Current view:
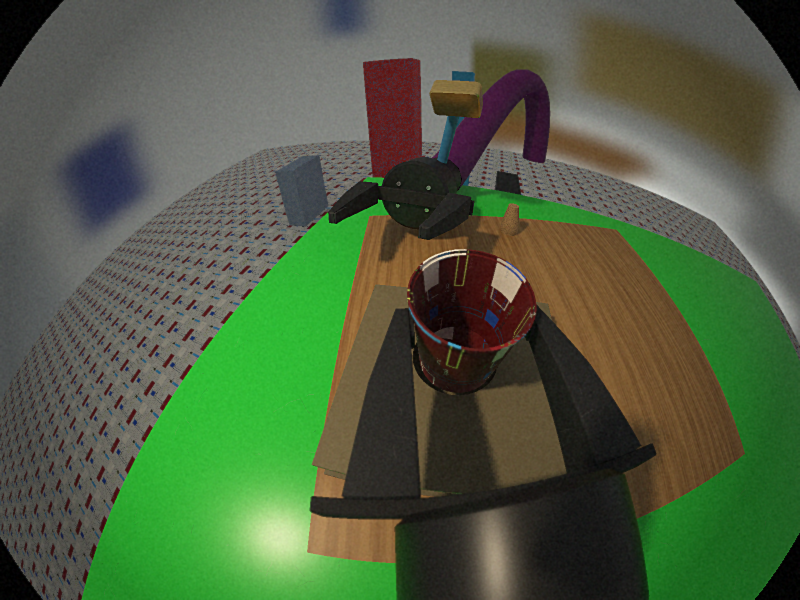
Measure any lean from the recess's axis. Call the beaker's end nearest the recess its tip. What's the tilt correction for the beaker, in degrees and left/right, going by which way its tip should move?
2° right
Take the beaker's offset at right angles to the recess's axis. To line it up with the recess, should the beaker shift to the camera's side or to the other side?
the other side
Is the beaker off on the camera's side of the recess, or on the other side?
the camera's side
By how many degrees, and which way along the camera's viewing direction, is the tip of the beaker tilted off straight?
6° away from the camera
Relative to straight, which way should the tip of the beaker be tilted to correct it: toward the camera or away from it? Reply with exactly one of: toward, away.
toward
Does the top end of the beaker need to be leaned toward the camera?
No
